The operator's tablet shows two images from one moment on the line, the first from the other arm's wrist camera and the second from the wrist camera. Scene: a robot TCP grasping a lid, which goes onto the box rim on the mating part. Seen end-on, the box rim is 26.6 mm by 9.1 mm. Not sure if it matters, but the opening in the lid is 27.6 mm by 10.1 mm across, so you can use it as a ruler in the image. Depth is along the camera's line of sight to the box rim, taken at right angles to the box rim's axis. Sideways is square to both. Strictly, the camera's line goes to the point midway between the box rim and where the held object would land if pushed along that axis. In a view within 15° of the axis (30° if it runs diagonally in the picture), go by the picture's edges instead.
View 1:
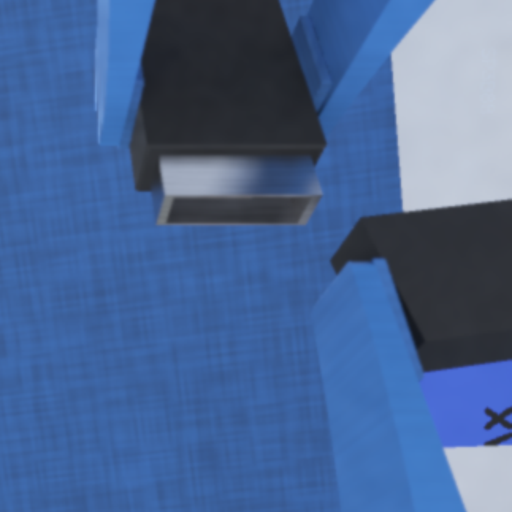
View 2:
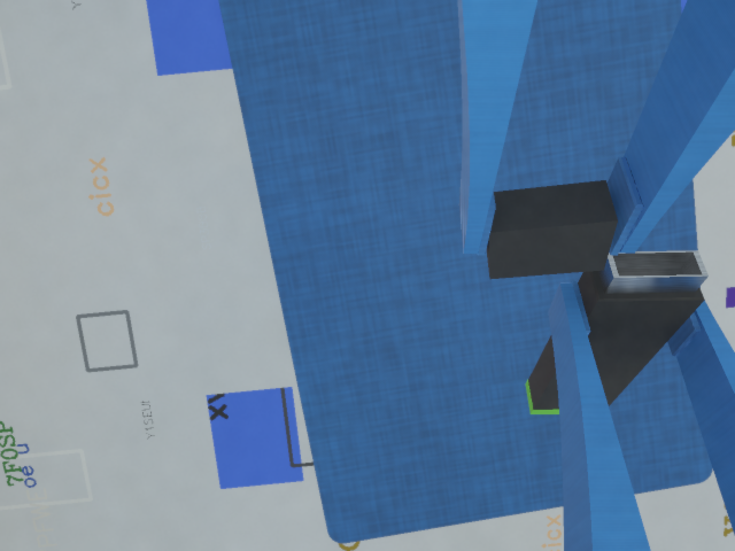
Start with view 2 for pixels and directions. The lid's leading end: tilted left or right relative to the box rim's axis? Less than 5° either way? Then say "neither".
Right
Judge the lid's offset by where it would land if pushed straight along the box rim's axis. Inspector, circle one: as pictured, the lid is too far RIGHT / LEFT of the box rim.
Left
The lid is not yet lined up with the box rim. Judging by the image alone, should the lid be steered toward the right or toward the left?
Toward the right
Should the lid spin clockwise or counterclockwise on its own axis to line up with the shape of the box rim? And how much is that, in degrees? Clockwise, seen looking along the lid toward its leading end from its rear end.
1° counterclockwise
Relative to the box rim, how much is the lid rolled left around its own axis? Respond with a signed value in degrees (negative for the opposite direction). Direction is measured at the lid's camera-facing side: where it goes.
1
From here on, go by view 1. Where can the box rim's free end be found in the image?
(237, 210)
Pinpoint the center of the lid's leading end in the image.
(428, 228)
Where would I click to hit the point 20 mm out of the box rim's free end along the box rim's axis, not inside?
(261, 314)
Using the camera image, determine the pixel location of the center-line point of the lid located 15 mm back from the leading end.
(473, 305)
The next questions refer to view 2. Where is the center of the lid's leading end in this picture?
(542, 255)
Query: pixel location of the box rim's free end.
(656, 264)
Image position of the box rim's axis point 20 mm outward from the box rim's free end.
(686, 220)
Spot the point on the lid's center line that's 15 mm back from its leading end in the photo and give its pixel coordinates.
(545, 224)
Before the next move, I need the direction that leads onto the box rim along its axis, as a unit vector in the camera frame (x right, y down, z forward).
[0.04, 0.56, 0.82]
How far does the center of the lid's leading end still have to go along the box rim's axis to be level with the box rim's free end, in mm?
2 mm
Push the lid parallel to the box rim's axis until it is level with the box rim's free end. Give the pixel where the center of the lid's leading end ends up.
(540, 260)
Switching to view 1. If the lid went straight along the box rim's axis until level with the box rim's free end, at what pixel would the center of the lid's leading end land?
(423, 216)
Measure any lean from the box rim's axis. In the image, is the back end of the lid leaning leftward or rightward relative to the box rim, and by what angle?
Rightward, 8°
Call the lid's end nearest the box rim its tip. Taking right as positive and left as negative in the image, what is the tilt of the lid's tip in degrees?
-8°
